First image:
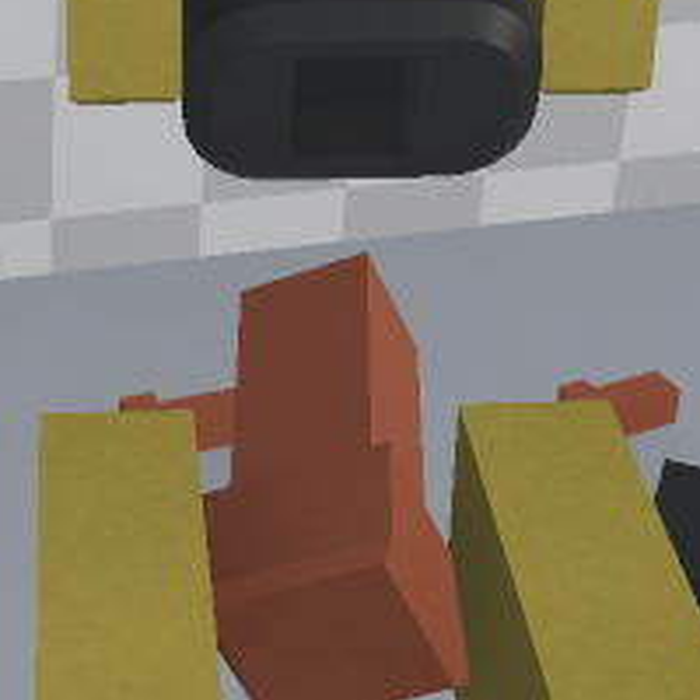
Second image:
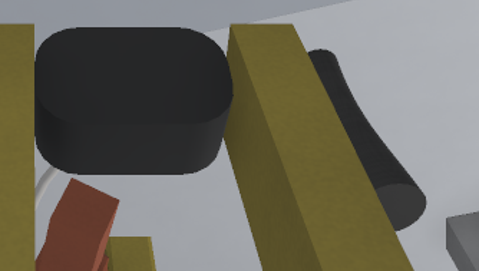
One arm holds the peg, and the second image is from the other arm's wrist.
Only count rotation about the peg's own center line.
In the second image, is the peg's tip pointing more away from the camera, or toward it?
Toward
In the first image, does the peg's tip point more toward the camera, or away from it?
Away
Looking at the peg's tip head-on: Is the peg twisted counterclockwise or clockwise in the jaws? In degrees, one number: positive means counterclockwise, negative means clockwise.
-26
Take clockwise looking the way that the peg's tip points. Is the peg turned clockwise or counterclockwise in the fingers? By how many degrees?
Counterclockwise, 26°
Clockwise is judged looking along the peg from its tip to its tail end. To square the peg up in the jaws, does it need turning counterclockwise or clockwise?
Counterclockwise
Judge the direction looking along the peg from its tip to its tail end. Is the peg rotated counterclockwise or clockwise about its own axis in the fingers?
Clockwise
